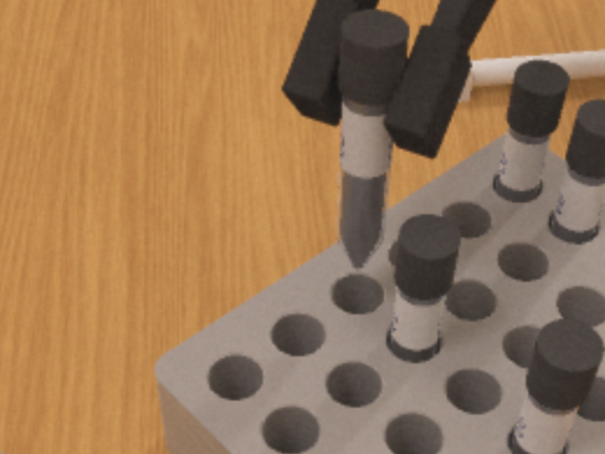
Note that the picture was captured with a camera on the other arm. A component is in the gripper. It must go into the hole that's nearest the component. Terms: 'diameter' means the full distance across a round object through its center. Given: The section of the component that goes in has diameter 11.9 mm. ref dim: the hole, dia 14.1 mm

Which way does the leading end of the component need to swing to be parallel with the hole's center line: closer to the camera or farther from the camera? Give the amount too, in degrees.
4° farther

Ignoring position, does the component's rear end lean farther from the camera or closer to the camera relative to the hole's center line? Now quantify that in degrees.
4° farther

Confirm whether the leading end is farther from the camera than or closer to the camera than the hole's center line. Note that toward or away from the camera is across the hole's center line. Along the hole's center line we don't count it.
Closer
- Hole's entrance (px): (357, 293)
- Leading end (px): (357, 267)
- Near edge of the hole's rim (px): (356, 313)
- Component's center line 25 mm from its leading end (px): (363, 190)
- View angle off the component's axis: 47°
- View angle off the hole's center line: 41°
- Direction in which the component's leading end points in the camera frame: [-0.01, 0.65, 0.76]
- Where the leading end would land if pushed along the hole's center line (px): (354, 301)
